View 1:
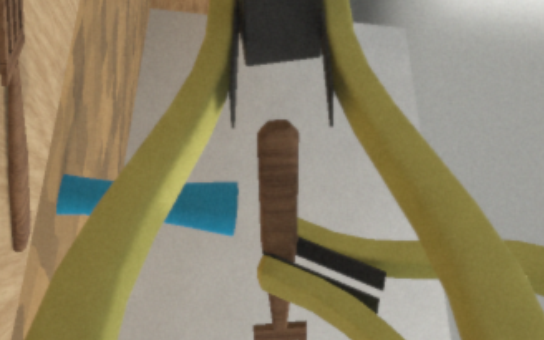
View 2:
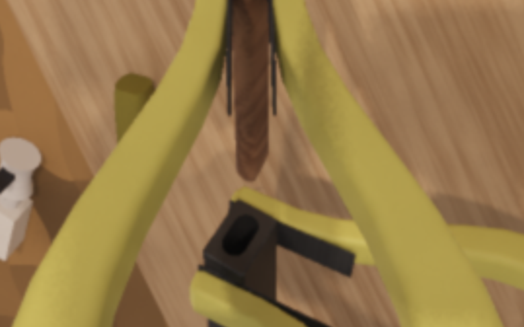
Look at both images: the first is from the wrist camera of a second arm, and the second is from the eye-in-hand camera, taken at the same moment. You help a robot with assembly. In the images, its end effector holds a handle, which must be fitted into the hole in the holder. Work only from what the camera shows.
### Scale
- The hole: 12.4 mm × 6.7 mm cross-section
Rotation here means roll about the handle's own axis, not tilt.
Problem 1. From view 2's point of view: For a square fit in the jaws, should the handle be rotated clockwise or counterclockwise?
counterclockwise
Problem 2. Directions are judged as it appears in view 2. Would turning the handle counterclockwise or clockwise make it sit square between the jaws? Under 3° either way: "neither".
counterclockwise
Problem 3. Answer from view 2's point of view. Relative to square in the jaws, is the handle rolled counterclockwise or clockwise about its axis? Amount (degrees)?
clockwise, 27°
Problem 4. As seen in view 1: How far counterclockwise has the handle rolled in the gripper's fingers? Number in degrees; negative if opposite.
27
